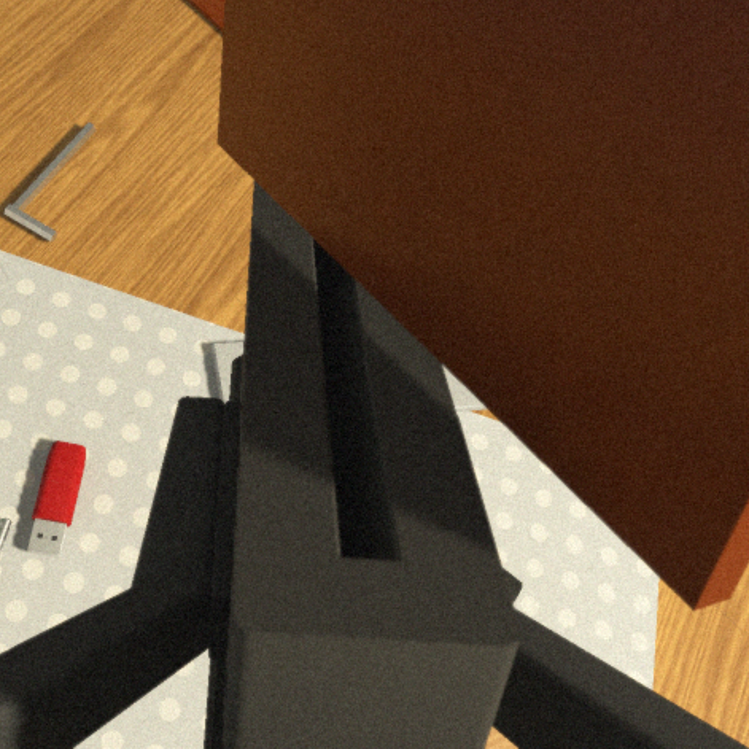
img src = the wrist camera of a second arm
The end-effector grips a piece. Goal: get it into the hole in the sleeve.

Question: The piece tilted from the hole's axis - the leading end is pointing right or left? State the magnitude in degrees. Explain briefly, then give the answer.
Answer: Leading end at (382, 293)
20 mm back along its center line: (427, 31)
If it were straight, that would be at (423, 29)
The difference has a component of 4.5 px right
At about 15.02 px/mm, that's 4.5 / 15.02 = 0.3 mm
Its rear end leans asin(0.3 / 20) = 1° that way, so its leading end points left
So: 1° left
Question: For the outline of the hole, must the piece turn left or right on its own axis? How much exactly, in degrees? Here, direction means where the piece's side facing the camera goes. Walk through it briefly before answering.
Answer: Across its leading end, its midline runs from (368, 295) to (396, 291)
Matched to the hole, that would run from (366, 292) to (398, 294)
So it's rolled about 24° right
So: 24° left
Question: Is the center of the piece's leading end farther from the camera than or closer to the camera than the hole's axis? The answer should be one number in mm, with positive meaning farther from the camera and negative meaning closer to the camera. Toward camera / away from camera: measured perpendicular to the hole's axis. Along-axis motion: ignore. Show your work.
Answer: Leading end at (382, 293), hole at (333, 274)
Gap along the axis ≈ 2.0 mm
Pushed straight in, it lands at (379, 315)
Its miss has a component of 34.7 px closer to the camera
Scale that way ≈ 5.48 px/mm
Offset = 34.7 / 5.48 = 6.3 mm
So: -6.3
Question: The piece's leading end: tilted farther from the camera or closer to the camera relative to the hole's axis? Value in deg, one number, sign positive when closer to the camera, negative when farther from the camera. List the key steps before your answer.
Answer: Leading end at (382, 293)
20 mm back along its center line: (427, 31)
If it were straight, that would be at (423, 29)
The difference has a component of 0.8 px closer to the camera
At about 3.11 px/mm, that's 0.8 / 3.11 = 0.3 mm
Its rear end leans asin(0.3 / 20) = 1° that way, so its leading end points farther from the camera
So: -1
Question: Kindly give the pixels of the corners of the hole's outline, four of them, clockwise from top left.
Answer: (304, 144), (330, 145), (397, 558), (341, 554)
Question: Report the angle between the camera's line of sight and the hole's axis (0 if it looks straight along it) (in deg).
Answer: 64
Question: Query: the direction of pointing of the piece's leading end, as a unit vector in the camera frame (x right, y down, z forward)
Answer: [-0.08, 0.83, 0.55]
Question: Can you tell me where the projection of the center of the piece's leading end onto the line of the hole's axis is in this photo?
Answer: (336, 253)
